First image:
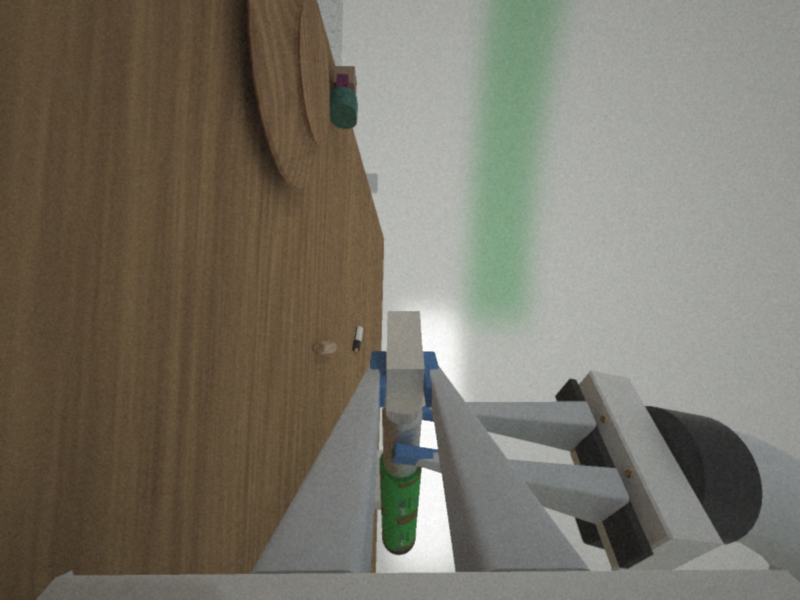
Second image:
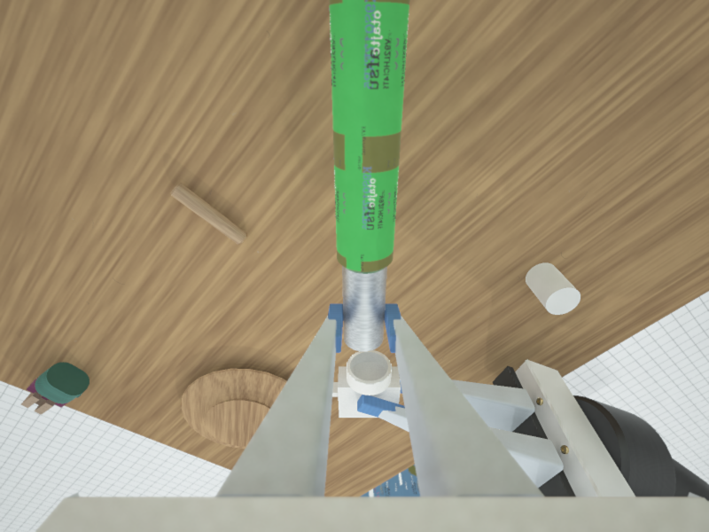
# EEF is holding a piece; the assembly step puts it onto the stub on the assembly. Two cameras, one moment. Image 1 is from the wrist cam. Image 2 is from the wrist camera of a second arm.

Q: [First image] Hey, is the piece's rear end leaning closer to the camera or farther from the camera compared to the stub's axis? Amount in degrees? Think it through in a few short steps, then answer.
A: Leading end at (403, 391)
30 mm back along its center line: (404, 347)
If it were straight, that would be at (404, 347)
The difference has a component of 0.0 px closer to the camera
At about 1.68 px/mm, that's 0.0 / 1.68 = 0.0 mm
Its rear end leans asin(0.0 / 30) = 0° that way
Final answer: 0°
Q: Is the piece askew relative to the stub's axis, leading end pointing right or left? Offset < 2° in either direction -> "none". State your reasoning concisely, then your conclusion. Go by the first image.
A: Leading end at (403, 391)
30 mm back along its center line: (404, 347)
If it were straight, that would be at (404, 347)
The difference has a component of 0.0 px right
At about 2.33 px/mm, that's 0.0 / 2.33 = 0.0 mm
Its rear end leans asin(0.0 / 30) = 0° that way
Final answer: none
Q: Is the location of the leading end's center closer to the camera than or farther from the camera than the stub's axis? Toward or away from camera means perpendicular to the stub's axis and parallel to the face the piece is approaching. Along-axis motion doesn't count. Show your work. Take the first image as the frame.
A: The first image: leading end at (403, 391), stub at (402, 410)
The second image: leading end at (369, 365), stub at (363, 340)
Let g be the gap along the axis, d the offset away from the first image's camera, and s the offset to the right in the first image
s ≈ 0.1 mm
In the first image it looks 8.6 mm out along the axis: 0.58 g + 0.81 d = 8.6
In the second image it looks 3.4 mm across the axis (right is positive): -1.0 d + 0.07 s = 3.4
Solving: g = 19.6 mm, d = -3.4 mm
Final answer: Closer
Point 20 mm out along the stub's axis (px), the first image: (402, 385)
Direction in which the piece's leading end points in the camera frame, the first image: [-0.01, 0.77, 0.63]
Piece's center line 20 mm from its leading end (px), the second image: (368, 389)
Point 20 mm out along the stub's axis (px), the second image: (362, 366)
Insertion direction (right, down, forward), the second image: [0.00, -0.85, -0.53]
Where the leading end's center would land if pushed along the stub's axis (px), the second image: (369, 340)
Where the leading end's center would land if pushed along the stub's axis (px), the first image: (402, 415)
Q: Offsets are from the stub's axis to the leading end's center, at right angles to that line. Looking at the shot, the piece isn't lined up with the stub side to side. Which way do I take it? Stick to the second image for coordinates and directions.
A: Left
